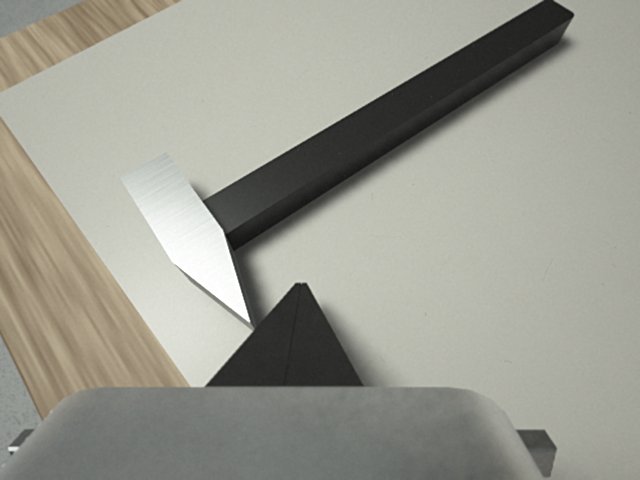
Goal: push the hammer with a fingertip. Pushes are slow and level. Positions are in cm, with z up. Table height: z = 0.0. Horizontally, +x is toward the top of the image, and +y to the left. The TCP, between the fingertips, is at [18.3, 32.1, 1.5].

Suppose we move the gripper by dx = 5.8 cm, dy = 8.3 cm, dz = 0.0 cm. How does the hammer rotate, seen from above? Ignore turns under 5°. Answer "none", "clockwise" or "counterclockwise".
clockwise

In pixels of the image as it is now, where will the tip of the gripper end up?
[131, 176]

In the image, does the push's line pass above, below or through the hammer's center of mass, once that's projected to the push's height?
Below it
